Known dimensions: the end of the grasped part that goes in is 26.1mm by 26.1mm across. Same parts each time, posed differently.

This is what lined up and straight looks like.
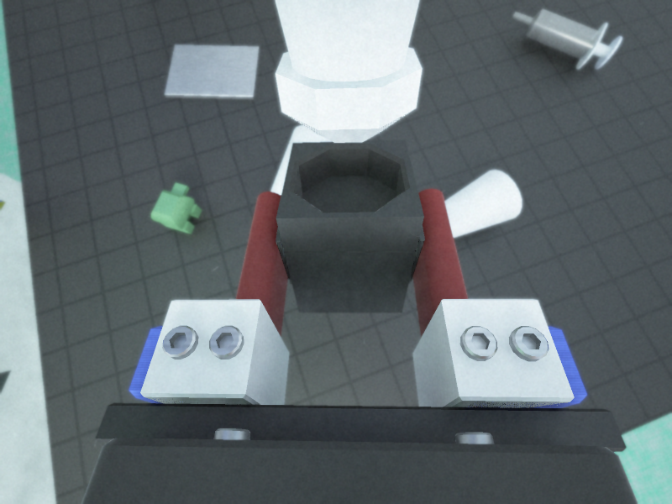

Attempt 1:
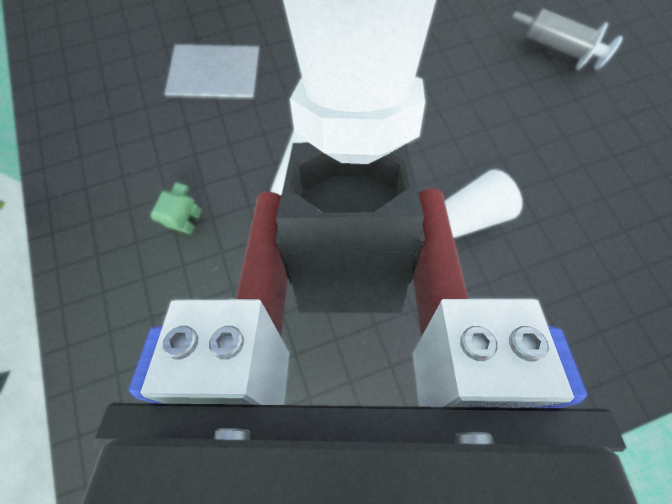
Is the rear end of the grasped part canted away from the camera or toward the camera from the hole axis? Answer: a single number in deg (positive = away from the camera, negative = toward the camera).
0
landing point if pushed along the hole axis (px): [357, 171]

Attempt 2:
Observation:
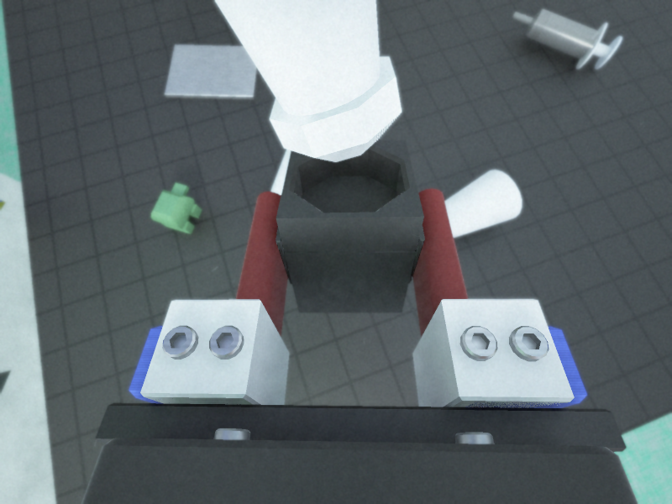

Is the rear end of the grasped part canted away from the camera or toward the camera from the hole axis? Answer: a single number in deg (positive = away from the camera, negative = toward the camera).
-1
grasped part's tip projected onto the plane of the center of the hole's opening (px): [347, 169]

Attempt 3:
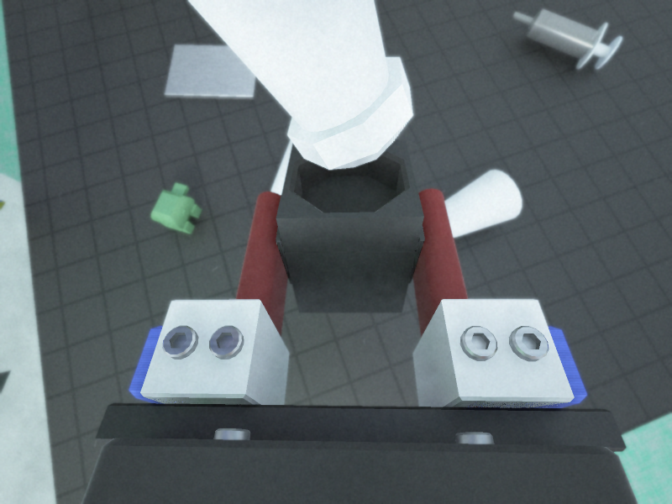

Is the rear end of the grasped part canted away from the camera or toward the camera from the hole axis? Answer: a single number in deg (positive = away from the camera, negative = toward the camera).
-6
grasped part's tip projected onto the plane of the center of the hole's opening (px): [364, 166]

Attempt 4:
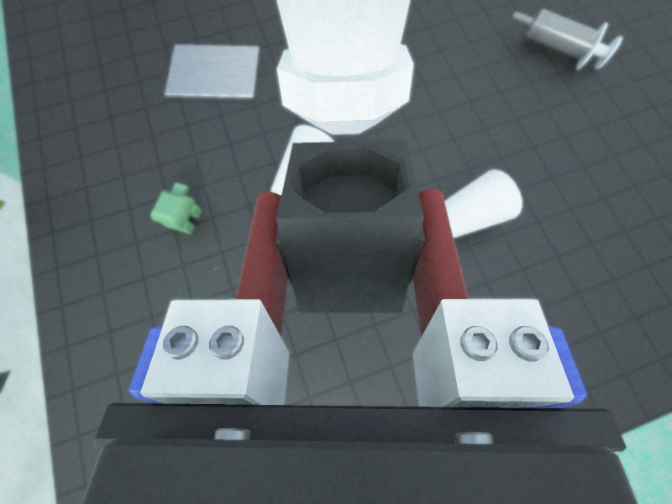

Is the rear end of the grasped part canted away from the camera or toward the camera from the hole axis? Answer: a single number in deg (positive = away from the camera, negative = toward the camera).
0
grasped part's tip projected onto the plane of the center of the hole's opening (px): [346, 162]

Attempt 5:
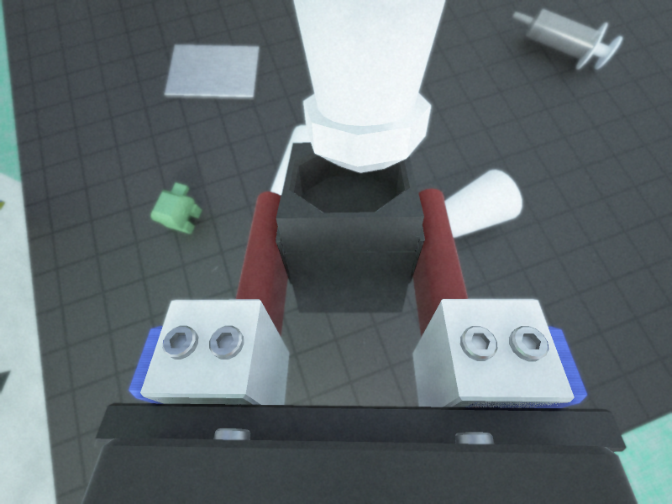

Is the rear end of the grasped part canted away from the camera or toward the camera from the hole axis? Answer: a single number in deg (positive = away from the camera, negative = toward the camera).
0
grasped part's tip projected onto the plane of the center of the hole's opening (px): [363, 164]

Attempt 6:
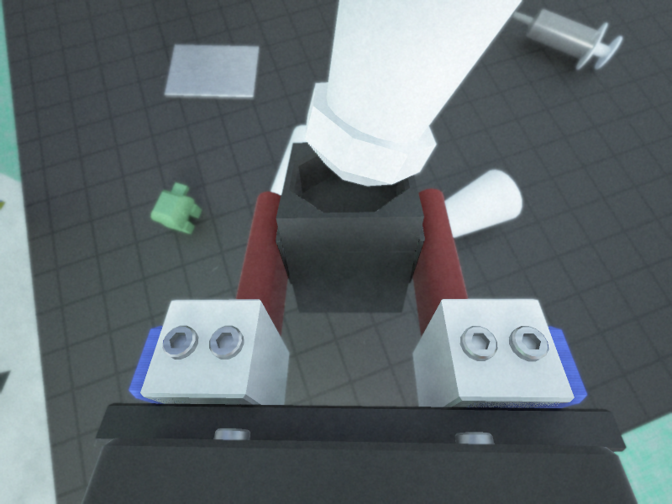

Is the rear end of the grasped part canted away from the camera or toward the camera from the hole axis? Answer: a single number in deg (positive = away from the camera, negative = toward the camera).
1
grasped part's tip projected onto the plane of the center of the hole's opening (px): [354, 178]

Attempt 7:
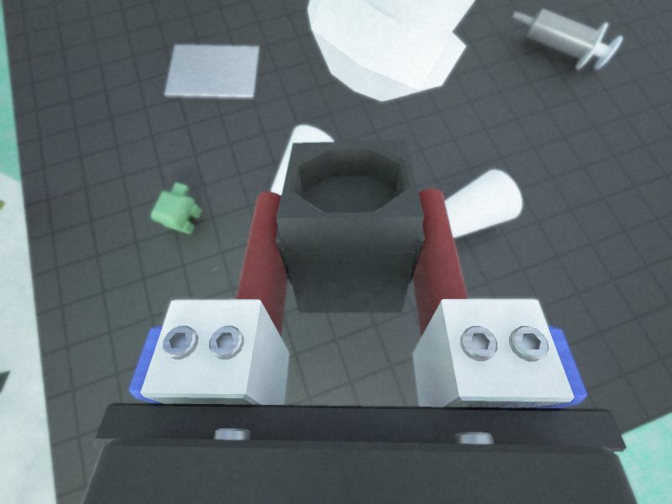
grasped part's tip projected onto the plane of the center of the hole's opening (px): [360, 172]
